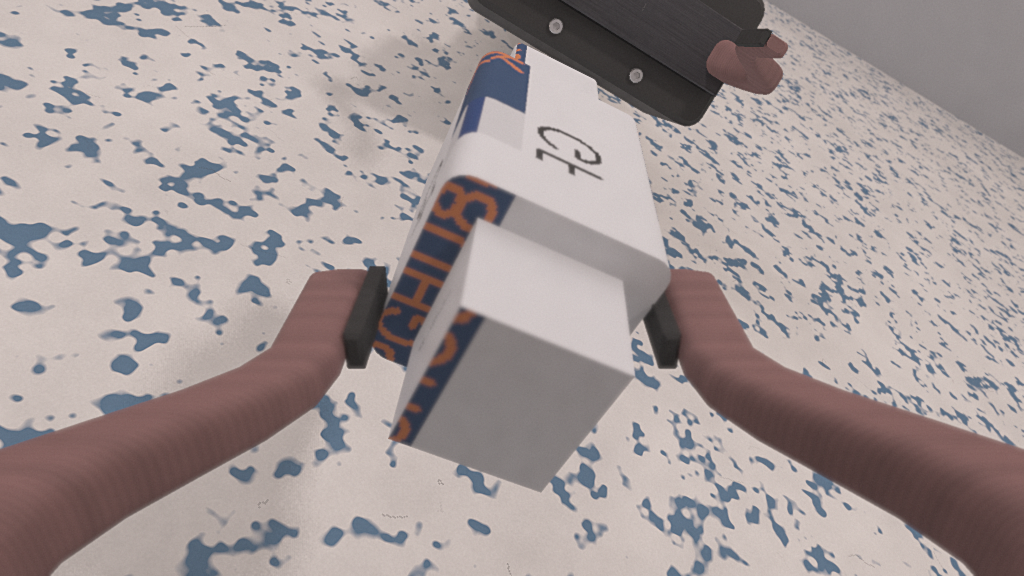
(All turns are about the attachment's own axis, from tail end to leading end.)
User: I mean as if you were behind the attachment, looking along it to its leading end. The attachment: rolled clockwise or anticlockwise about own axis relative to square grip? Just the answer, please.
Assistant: clockwise

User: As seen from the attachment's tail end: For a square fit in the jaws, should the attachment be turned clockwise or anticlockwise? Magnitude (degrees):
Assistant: anticlockwise, 25.3°

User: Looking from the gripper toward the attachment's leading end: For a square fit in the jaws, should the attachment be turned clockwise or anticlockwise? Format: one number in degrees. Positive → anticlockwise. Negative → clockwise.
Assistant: 25.3

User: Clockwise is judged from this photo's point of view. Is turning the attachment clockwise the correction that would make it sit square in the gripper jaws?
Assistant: no
